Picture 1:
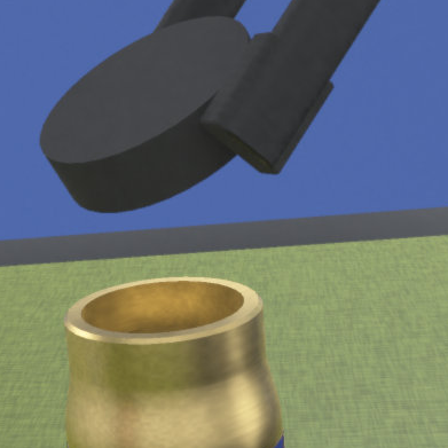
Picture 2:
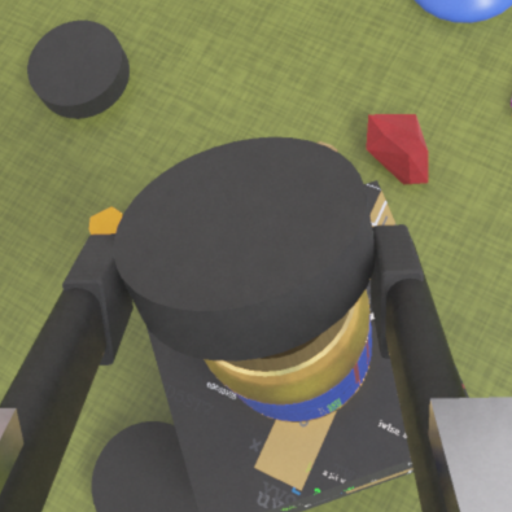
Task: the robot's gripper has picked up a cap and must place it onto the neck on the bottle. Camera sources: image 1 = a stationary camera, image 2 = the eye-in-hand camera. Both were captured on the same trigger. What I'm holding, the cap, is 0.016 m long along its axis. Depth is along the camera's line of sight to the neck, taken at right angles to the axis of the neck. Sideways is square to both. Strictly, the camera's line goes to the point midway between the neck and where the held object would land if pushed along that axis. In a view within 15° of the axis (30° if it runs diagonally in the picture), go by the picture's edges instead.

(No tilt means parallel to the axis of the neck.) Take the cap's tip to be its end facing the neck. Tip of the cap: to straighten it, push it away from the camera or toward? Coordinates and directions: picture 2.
Away
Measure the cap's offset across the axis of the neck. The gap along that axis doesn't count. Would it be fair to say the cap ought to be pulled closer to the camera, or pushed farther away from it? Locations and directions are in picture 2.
pushed
